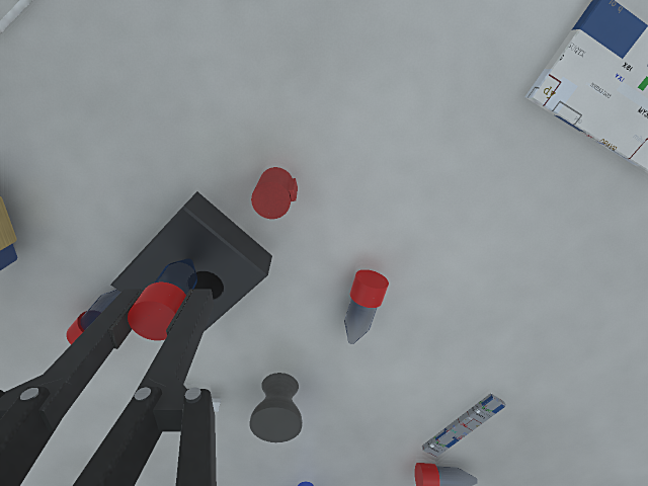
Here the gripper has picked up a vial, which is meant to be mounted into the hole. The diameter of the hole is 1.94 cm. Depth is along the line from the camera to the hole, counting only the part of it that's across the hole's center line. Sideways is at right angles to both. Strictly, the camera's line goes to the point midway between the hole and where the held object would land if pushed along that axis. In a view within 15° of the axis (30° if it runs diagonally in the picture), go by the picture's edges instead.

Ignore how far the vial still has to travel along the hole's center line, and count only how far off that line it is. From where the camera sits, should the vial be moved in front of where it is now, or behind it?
behind
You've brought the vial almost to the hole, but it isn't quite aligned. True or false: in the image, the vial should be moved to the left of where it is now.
False
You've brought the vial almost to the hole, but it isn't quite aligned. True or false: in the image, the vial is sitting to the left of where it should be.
True
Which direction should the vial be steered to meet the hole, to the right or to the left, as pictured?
It should be steered to the right.
